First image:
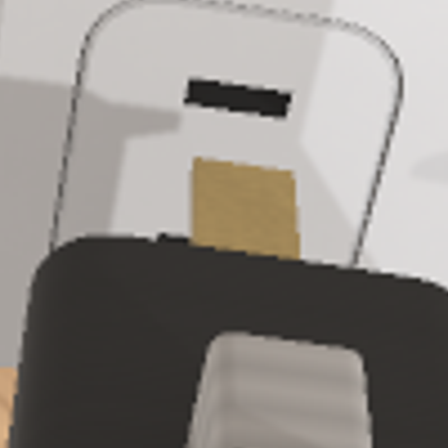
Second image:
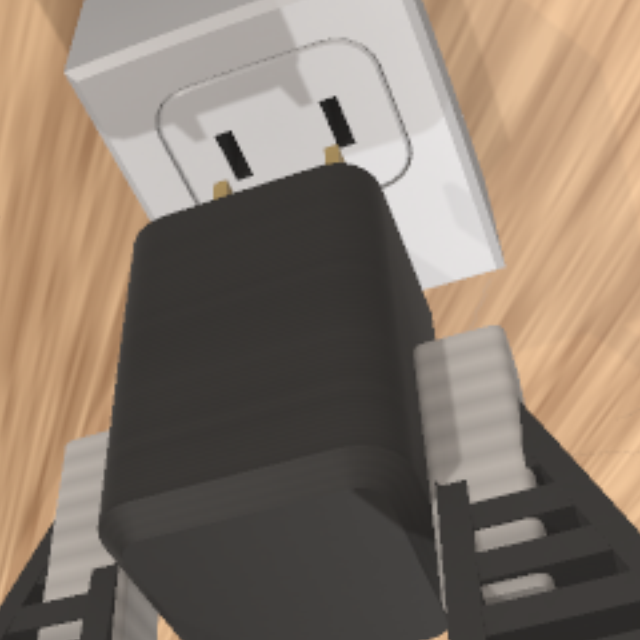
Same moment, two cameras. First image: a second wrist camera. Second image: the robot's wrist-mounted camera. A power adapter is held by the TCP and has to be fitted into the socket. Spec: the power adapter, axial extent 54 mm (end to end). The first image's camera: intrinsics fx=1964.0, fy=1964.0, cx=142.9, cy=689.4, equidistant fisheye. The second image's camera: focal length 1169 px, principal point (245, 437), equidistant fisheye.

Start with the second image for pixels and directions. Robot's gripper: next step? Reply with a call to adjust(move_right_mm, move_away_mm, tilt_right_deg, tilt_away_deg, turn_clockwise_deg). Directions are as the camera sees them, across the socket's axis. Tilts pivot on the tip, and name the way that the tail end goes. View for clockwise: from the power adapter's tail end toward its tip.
adjust(0.1, -0.1, 0, 0, 0)
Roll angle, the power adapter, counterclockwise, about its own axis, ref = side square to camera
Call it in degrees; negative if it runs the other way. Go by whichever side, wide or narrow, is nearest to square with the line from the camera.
20
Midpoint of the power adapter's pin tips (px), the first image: (223, 251)
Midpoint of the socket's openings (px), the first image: (220, 176)
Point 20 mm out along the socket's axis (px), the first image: (226, 356)
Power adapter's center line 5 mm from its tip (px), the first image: (224, 297)
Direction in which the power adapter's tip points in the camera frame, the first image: [0.01, -0.74, 0.67]
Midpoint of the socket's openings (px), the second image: (285, 139)
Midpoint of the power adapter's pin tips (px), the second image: (285, 183)
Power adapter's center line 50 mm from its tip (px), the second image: (292, 557)
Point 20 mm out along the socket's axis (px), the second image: (287, 246)
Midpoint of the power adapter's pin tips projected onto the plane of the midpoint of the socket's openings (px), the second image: (284, 139)
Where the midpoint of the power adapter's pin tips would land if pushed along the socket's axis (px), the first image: (221, 178)
